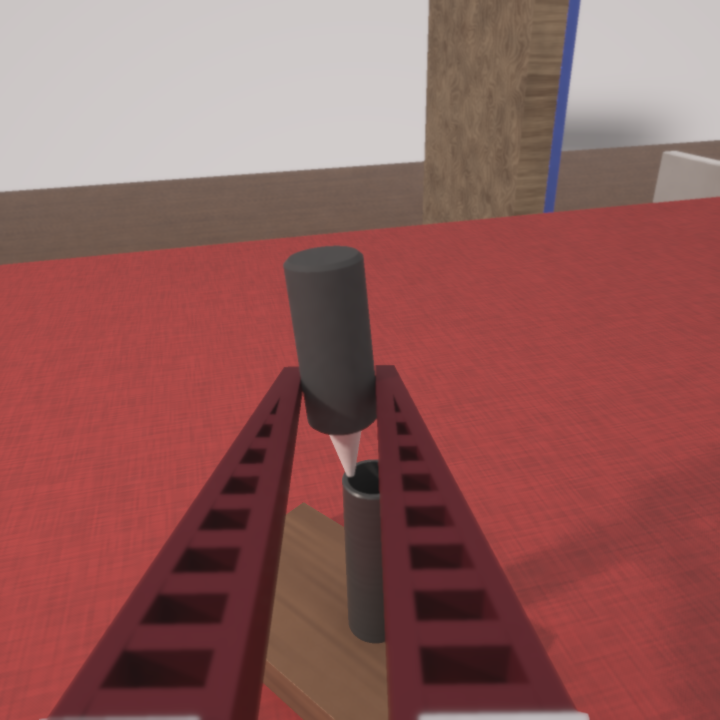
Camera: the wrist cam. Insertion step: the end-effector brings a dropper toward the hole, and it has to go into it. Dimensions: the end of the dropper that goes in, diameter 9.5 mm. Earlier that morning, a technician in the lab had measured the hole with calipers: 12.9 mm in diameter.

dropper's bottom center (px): (350, 474)
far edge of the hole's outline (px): (372, 461)
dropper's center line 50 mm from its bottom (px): (326, 281)
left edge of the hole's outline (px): (347, 478)
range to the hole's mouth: 15.5 cm
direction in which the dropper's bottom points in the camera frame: [0.10, 0.89, 0.44]
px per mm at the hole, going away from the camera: 2.5
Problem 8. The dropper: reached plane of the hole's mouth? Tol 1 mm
yes
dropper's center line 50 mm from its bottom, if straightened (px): (343, 284)
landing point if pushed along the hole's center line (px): (350, 475)
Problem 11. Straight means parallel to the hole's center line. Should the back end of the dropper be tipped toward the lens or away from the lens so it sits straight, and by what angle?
Toward the lens, 3°
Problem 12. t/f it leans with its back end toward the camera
false
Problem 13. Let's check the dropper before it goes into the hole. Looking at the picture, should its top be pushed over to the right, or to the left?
Right
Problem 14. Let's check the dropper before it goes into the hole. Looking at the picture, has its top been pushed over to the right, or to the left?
Left
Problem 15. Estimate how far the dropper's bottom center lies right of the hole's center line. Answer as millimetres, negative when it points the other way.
-6
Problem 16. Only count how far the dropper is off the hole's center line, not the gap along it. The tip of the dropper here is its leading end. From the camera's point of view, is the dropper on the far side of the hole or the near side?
The far side
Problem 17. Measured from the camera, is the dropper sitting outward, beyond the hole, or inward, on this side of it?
Outward
